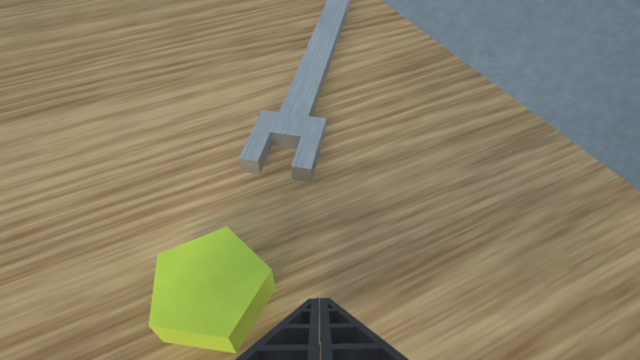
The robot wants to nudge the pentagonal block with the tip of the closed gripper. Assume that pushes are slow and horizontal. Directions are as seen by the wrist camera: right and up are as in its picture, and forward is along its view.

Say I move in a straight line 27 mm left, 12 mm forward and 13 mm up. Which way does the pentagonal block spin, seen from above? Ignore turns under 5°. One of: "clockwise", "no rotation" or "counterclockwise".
counterclockwise

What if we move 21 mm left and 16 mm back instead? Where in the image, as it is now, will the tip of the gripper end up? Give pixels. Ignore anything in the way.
(259, 328)
